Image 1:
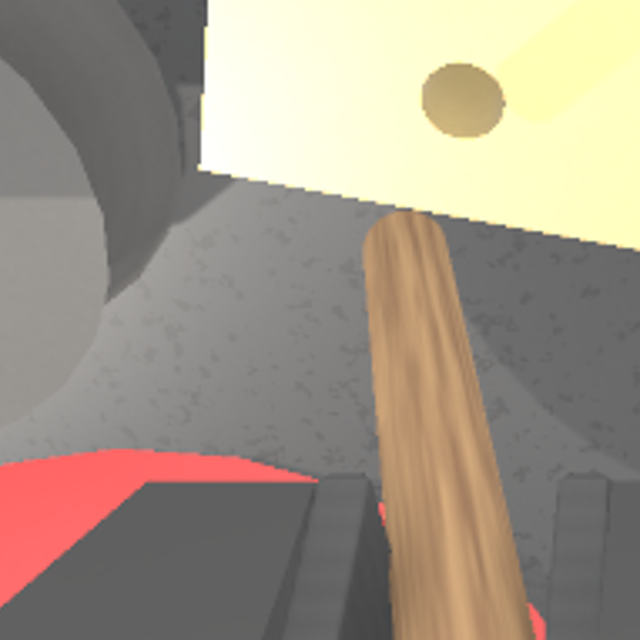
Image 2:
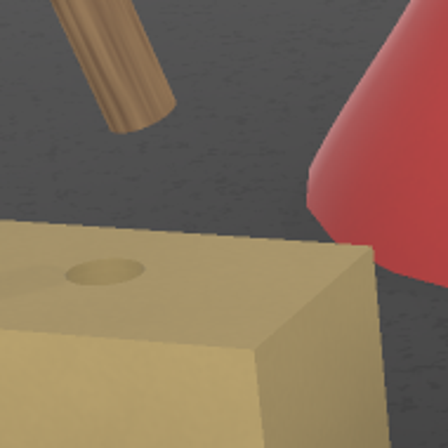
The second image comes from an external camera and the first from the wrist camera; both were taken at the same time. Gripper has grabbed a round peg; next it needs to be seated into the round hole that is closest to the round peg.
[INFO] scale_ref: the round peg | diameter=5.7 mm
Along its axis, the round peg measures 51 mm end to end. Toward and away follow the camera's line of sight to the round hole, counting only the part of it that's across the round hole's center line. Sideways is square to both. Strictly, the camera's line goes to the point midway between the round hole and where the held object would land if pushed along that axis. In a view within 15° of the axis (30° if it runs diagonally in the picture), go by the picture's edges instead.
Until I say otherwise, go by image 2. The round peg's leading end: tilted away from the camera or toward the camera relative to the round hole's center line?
away
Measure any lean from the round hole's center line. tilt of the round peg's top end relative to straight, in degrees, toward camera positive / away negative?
+5°
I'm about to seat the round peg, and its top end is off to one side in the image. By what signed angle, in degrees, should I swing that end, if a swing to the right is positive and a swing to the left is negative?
17°
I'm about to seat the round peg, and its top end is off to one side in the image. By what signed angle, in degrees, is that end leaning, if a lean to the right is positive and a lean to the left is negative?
-17°
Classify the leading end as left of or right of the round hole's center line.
right
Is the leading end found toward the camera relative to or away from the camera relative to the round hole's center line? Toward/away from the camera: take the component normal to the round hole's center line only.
away
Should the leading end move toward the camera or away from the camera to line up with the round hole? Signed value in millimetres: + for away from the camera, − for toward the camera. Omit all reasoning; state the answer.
-5.1
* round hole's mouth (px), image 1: (462, 101)
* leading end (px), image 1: (405, 249)
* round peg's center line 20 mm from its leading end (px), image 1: (425, 379)
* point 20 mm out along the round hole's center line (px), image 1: (412, 241)
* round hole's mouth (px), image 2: (105, 271)
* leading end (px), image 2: (142, 114)
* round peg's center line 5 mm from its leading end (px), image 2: (117, 58)
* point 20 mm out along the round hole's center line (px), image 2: (72, 22)
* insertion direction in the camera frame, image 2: [0.04, 0.88, 0.47]
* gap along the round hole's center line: 10.9 mm
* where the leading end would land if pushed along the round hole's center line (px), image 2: (158, 245)
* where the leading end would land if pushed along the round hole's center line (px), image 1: (432, 174)
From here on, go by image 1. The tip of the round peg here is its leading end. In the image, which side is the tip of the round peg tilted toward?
Left
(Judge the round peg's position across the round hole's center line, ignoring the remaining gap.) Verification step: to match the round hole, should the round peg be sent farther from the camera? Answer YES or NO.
NO
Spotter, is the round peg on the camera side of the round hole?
No
